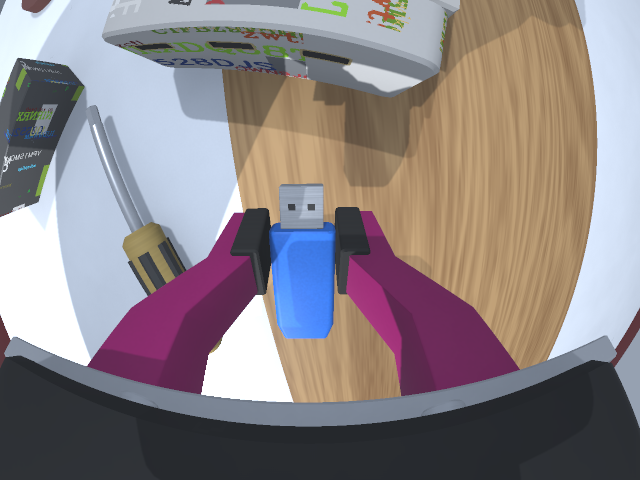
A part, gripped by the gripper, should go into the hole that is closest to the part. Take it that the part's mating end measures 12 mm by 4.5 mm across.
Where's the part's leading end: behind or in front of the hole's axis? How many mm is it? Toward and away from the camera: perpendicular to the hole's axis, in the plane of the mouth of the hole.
In front, 0.5 mm
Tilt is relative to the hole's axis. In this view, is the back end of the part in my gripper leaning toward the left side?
No
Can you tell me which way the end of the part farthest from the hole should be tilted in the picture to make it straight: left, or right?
Left
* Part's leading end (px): (301, 184)
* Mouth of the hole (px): (325, 57)
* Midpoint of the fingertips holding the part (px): (302, 229)
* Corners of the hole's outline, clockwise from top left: (302, 49), (349, 59), (347, 64), (302, 55)
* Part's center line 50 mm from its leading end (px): (305, 330)
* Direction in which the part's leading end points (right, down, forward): [0.00, -0.93, -0.36]
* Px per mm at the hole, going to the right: 3.7
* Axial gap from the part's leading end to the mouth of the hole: 36.4 mm
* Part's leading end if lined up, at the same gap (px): (298, 184)
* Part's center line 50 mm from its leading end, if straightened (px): (275, 329)
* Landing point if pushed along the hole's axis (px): (328, 57)
